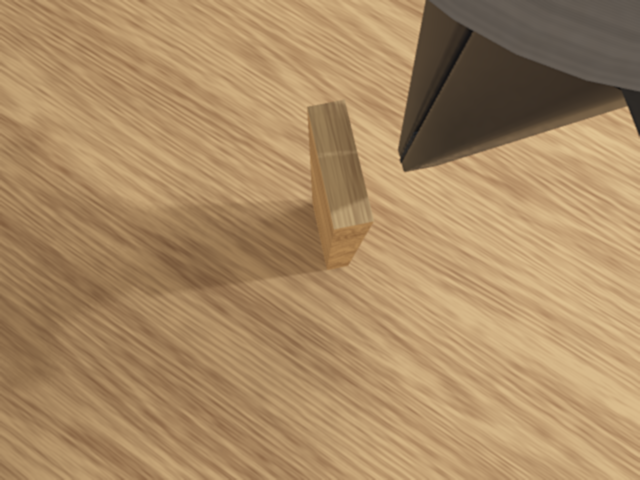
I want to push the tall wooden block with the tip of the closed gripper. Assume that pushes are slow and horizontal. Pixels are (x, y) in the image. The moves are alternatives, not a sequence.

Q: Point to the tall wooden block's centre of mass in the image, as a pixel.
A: [333, 208]

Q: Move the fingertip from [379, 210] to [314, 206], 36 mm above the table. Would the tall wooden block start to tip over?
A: Yes

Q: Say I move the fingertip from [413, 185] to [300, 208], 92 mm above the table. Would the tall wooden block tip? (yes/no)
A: yes
